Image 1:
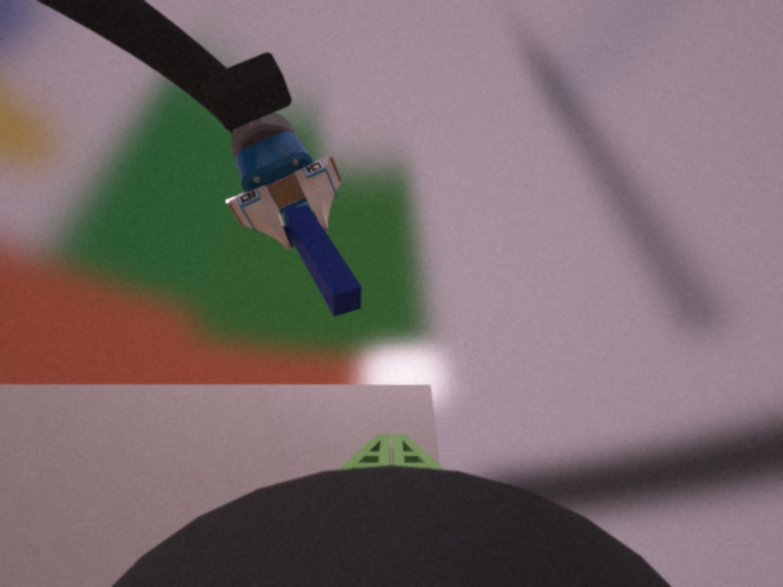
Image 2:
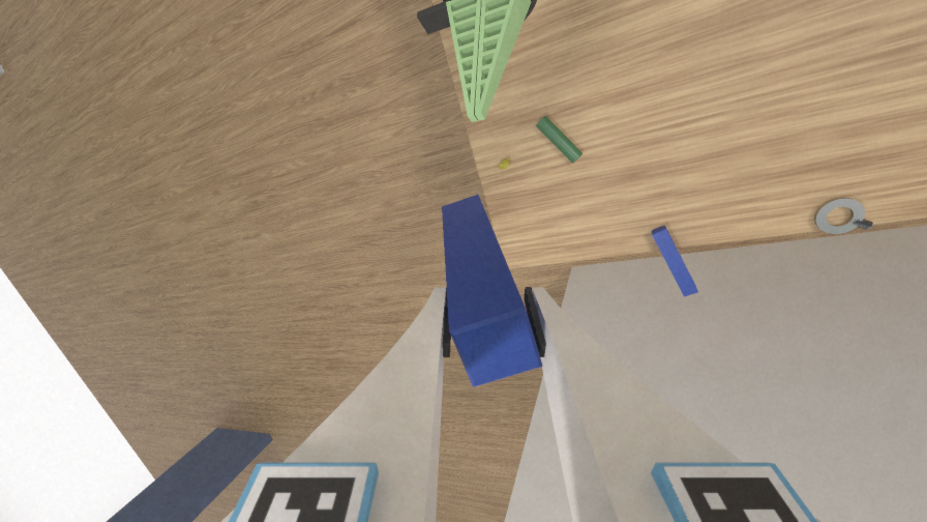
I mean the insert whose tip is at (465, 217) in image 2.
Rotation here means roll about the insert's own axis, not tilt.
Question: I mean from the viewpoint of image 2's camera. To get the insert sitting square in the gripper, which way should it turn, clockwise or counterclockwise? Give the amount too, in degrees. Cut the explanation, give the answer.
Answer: 18° clockwise
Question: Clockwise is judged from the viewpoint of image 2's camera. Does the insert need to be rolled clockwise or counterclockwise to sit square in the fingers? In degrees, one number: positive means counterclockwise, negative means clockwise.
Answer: -18
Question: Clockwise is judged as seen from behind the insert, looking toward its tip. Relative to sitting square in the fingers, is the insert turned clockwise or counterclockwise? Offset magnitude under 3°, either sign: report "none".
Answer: counterclockwise
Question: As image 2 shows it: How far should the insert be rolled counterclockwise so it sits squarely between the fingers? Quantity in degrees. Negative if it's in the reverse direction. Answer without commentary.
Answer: -18
